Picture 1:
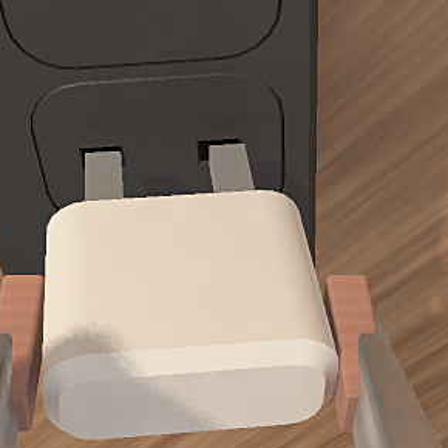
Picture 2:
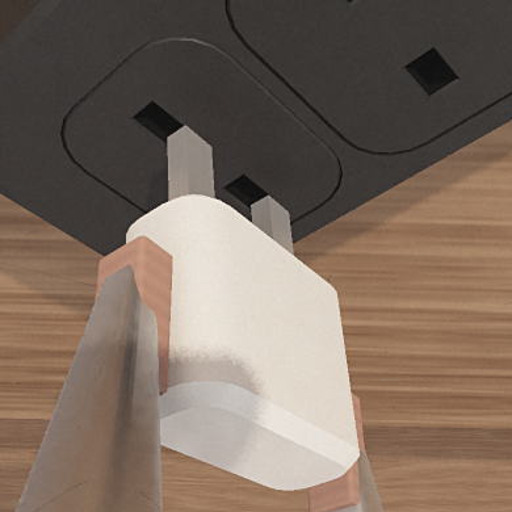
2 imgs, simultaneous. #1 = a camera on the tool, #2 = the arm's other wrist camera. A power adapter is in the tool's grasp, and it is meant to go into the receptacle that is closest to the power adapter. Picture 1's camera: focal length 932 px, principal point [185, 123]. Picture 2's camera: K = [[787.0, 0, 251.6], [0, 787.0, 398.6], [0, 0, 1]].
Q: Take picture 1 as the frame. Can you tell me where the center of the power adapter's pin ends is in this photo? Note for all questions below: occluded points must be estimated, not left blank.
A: [165, 155]
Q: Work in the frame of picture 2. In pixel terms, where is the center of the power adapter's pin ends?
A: [232, 175]
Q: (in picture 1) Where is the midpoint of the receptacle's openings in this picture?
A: [160, 155]
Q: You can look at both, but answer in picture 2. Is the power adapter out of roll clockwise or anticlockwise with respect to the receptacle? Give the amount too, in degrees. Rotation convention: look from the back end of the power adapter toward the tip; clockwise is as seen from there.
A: 5 degrees clockwise
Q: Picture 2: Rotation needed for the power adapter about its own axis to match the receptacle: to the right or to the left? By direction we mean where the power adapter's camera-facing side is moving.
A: left
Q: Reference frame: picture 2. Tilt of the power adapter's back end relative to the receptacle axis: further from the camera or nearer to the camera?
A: further
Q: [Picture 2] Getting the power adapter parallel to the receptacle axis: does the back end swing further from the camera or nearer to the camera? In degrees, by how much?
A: 2 degrees nearer
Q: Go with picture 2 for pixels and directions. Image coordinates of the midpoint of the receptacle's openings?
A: [205, 160]
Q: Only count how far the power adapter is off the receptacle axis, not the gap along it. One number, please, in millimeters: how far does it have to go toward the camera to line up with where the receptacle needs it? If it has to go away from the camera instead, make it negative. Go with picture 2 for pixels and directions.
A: -3 mm
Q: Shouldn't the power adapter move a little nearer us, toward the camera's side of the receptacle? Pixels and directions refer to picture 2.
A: No
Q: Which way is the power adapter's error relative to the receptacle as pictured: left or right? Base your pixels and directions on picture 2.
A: Right
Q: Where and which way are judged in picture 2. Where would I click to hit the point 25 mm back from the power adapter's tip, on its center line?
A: [241, 296]
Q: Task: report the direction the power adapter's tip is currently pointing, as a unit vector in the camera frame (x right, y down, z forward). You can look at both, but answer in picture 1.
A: [-0.09, -0.62, 0.78]
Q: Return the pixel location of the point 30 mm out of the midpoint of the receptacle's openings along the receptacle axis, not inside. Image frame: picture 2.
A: [197, 296]
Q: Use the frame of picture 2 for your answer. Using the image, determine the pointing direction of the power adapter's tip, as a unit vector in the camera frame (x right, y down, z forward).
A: [-0.07, -0.89, 0.44]
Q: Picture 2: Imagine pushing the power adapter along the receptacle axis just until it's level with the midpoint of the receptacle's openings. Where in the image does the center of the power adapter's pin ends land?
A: [232, 149]
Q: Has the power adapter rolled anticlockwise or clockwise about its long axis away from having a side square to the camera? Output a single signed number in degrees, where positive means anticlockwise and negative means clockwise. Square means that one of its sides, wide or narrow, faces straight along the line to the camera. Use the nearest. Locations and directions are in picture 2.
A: 36
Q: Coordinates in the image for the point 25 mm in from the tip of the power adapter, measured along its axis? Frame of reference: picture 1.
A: [176, 257]
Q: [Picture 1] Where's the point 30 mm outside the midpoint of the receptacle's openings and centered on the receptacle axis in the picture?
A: [157, 279]
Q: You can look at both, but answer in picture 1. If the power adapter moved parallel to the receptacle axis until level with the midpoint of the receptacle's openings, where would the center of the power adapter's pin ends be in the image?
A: [165, 132]
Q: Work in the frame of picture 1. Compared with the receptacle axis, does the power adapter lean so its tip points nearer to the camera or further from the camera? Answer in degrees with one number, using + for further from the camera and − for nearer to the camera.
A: 2
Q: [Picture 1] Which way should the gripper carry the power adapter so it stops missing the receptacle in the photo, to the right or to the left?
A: It should carry it to the left.
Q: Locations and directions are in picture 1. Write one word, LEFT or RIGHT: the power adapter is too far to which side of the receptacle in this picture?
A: RIGHT
